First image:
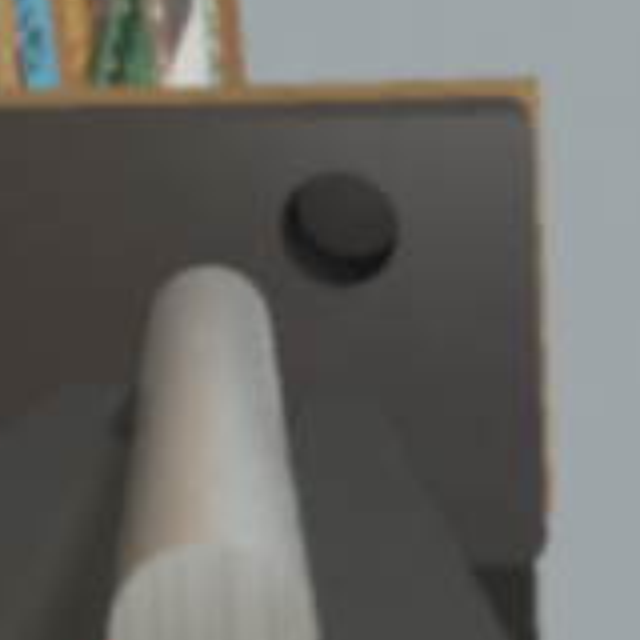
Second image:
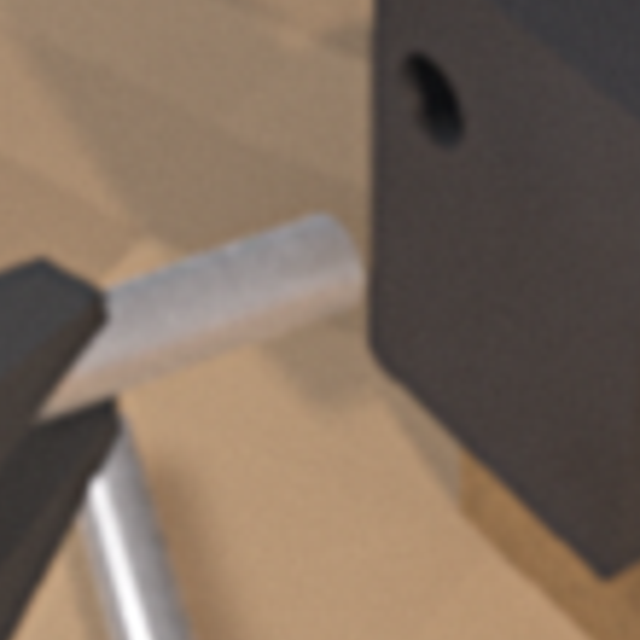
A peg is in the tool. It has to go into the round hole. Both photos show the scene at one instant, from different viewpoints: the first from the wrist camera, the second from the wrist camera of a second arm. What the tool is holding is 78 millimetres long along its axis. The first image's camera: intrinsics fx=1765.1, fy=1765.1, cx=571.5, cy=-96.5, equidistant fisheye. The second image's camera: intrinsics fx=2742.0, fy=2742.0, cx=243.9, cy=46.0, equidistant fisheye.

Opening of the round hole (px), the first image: (339, 229)
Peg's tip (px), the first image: (209, 324)
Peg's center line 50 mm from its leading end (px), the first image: (210, 482)
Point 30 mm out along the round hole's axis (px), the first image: (309, 288)
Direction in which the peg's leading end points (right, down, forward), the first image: [-0.20, 0.00, 0.98]
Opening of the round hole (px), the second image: (431, 100)
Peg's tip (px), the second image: (332, 262)
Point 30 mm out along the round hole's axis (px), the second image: (225, 199)
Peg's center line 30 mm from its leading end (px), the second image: (120, 336)
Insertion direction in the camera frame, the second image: [0.82, -0.37, 0.43]
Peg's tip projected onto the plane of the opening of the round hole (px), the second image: (458, 198)
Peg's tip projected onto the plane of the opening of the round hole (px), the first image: (237, 283)
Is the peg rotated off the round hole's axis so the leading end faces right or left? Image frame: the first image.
Left
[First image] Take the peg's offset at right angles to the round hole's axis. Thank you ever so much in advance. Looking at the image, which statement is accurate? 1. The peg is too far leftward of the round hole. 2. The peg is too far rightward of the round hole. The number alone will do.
1
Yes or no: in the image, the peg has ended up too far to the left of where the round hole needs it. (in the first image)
Yes
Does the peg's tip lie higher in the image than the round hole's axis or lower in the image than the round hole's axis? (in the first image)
Lower
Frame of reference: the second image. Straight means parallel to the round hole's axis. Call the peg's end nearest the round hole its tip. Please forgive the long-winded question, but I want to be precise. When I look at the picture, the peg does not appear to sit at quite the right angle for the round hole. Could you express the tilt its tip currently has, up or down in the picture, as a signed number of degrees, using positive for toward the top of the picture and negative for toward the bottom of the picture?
-6°
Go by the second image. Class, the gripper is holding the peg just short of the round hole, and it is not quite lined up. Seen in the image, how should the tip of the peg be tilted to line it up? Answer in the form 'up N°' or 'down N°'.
up 6°
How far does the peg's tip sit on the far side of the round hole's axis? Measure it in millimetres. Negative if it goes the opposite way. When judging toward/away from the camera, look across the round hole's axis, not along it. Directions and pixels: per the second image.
4.7
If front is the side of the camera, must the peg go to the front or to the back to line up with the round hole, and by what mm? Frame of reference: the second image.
To the front, 4.7 mm.
